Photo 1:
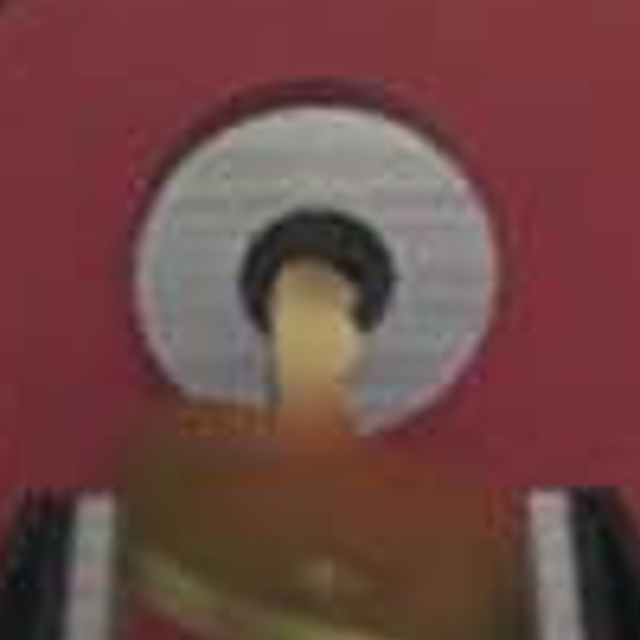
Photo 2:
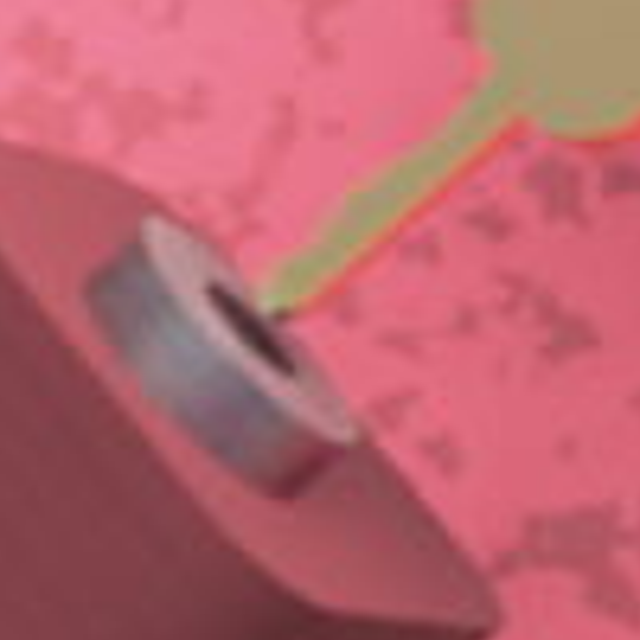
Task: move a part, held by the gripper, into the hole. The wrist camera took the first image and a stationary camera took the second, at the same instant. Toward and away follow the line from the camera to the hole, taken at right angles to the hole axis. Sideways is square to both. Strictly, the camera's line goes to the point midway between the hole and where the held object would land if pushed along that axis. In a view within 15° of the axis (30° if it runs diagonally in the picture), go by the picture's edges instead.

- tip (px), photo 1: (317, 275)
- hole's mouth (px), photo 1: (316, 281)
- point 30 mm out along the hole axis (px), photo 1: (341, 453)
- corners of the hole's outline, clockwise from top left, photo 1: (270, 266), (362, 263), (362, 295), (271, 298)
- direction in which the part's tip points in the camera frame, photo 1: [-0.03, -0.42, 0.91]
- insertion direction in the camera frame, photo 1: [-0.08, -0.42, 0.90]
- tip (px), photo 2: (265, 309)
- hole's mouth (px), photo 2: (251, 330)
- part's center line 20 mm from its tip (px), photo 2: (430, 162)
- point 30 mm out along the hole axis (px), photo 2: (490, 96)
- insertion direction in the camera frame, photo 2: [-0.66, 0.61, 0.43]
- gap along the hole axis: 2.6 mm
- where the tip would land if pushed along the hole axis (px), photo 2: (245, 329)
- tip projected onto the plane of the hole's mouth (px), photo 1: (316, 262)
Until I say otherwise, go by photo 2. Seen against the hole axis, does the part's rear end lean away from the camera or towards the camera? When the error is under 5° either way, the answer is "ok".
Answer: ok
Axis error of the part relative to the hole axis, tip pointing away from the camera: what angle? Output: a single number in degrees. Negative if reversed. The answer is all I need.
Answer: 1
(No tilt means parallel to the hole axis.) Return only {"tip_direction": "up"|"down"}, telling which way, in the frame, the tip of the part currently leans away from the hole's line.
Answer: {"tip_direction": "up"}
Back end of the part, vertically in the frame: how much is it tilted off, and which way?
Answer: 3°, down
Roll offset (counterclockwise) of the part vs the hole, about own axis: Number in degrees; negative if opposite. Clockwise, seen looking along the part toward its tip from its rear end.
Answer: -19
